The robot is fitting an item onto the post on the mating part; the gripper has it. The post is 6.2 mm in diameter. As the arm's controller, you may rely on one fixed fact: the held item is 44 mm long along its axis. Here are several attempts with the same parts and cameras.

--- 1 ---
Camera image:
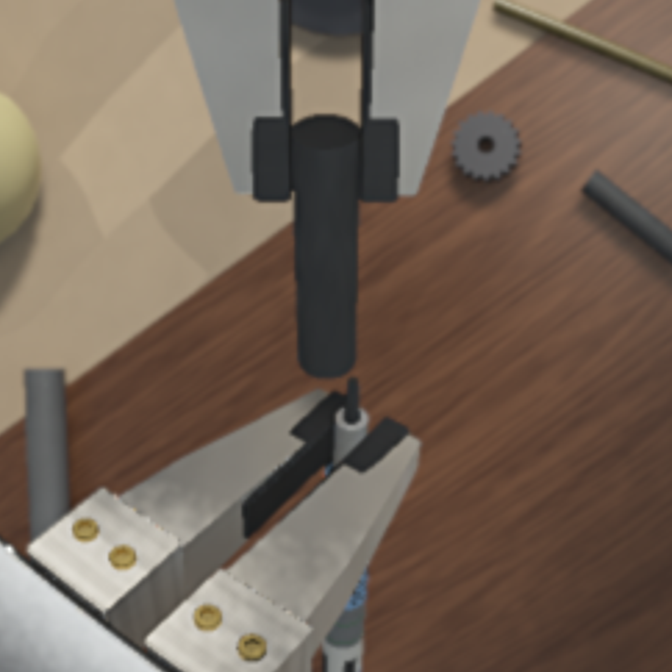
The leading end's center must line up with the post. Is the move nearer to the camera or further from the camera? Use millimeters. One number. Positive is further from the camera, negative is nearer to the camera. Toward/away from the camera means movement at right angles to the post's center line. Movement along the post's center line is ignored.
-2

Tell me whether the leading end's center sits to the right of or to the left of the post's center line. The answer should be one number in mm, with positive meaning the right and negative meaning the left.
-4

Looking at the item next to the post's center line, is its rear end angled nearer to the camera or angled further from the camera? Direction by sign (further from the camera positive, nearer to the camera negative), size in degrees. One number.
0.0

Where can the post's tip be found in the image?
(353, 380)

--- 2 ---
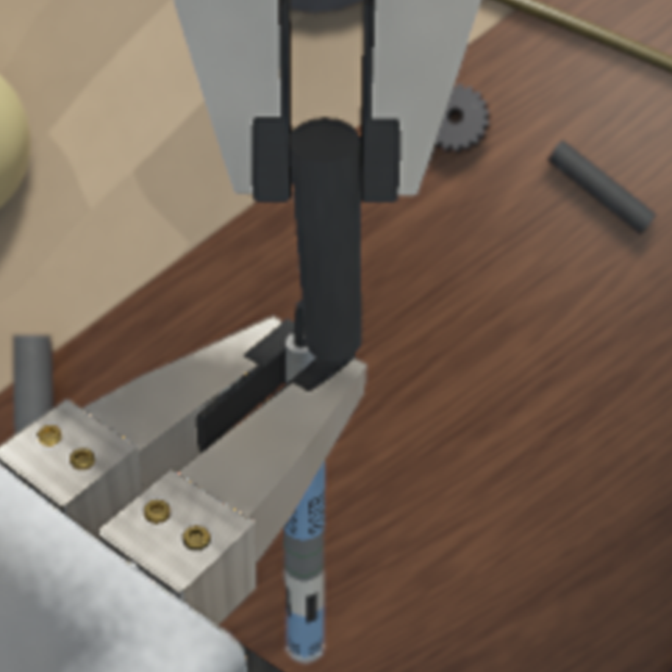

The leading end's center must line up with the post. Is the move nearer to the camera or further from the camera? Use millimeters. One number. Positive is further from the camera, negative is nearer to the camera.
11

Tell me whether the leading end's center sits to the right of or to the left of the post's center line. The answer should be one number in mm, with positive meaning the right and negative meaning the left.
6

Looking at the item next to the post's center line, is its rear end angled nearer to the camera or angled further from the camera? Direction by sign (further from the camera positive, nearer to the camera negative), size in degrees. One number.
-8.1

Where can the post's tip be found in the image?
(300, 303)

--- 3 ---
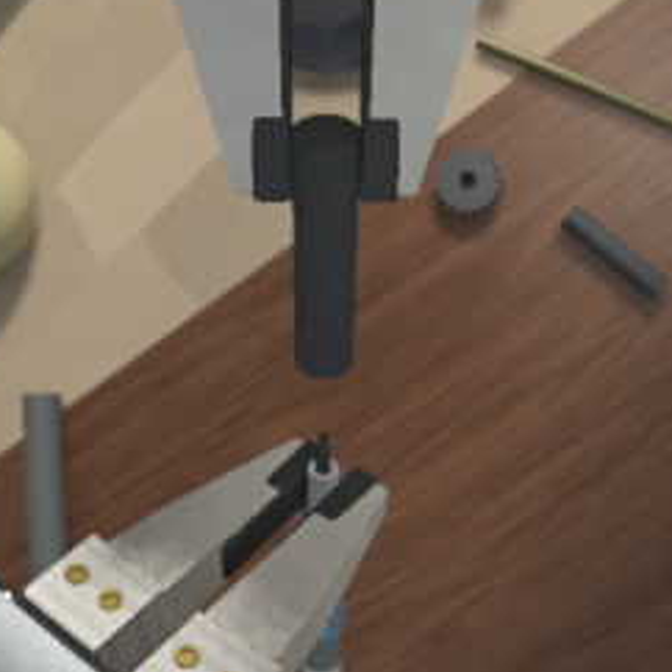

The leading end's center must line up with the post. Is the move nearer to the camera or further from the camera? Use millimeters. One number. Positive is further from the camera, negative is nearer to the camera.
0

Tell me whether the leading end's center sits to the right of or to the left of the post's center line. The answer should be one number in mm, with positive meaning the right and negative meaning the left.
0

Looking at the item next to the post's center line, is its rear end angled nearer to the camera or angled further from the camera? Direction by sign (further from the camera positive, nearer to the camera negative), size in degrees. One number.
0.0

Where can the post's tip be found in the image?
(323, 435)

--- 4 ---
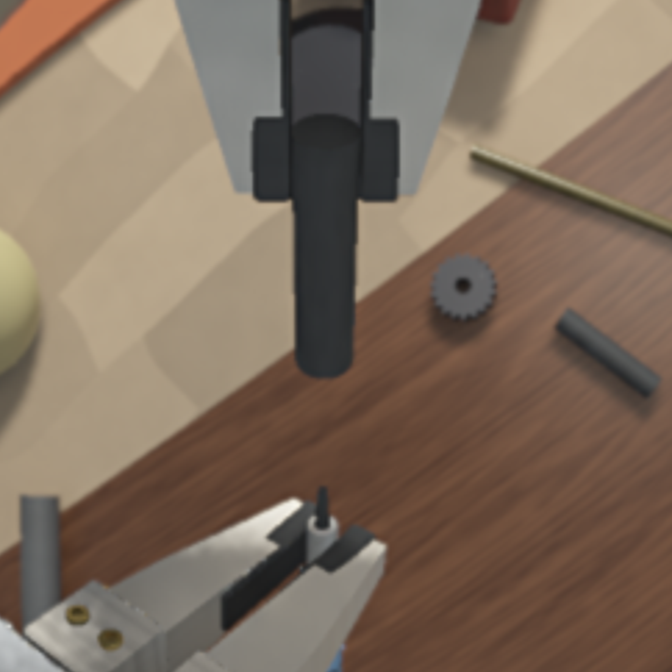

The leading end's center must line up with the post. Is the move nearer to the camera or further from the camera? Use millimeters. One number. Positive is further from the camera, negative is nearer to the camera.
0

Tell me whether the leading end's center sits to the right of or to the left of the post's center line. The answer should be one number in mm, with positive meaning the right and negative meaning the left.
0

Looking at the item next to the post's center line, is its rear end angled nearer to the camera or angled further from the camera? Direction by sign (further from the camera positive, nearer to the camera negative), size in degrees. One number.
-8.8

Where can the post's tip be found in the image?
(322, 488)

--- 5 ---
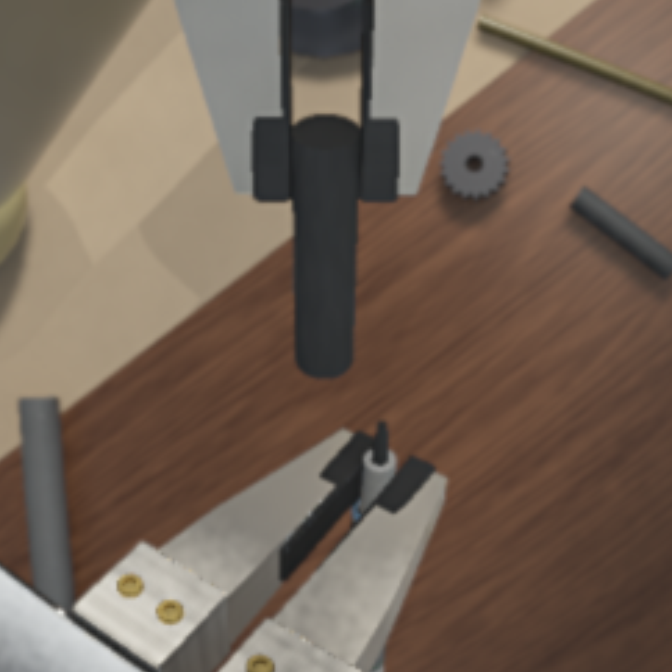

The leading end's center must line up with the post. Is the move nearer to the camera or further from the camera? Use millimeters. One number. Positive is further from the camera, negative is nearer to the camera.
-5

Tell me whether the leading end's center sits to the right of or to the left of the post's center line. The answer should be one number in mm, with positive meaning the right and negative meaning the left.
-10

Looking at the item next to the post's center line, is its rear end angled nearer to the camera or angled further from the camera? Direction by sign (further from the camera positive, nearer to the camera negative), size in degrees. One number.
0.0

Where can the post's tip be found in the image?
(382, 424)

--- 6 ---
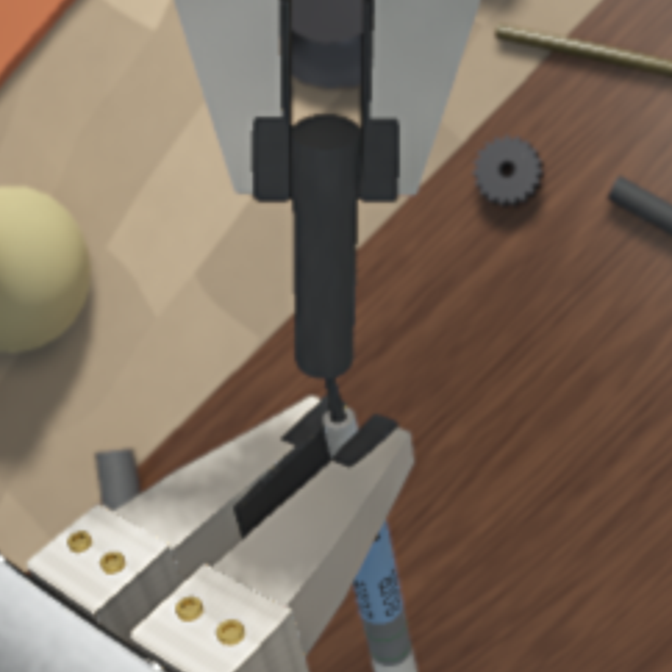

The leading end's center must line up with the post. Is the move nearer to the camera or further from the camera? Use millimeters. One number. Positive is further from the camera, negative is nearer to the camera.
1

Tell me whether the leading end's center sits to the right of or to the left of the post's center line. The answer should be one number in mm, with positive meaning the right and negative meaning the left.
0

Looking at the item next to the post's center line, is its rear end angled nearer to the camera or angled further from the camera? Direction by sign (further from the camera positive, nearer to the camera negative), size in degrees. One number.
-6.7

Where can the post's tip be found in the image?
(329, 377)

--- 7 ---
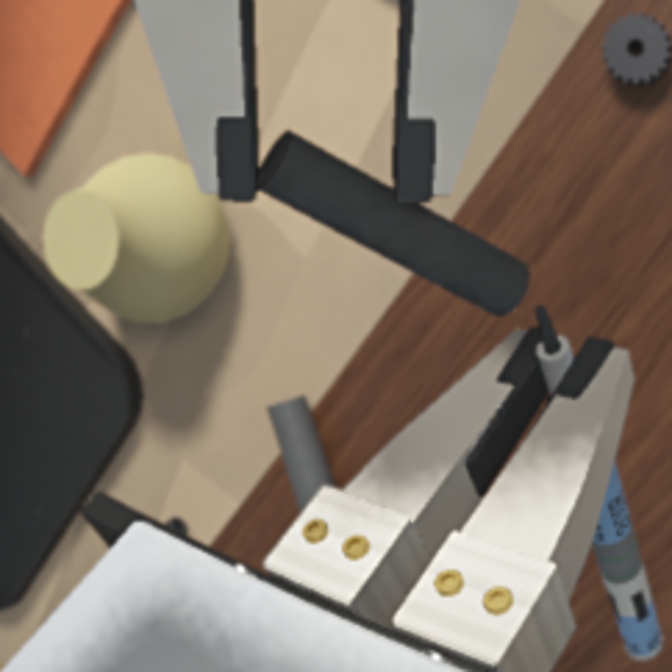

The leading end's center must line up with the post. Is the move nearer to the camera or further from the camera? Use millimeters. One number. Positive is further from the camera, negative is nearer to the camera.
0

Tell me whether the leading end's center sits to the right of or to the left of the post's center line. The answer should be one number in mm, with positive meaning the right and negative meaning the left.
-3

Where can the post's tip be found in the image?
(540, 309)

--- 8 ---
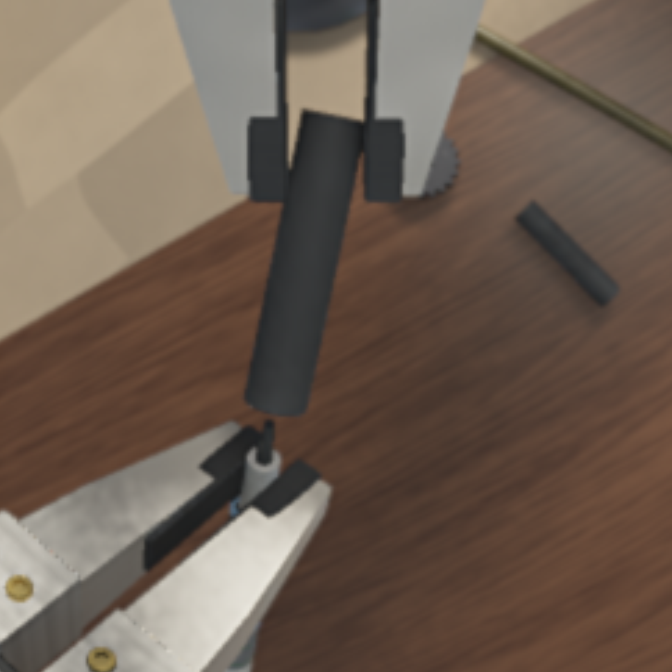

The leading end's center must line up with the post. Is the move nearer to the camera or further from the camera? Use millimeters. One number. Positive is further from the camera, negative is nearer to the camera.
5

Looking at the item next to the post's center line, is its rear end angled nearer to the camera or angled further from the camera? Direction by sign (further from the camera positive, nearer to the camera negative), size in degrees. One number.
31.0

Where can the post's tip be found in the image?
(269, 423)
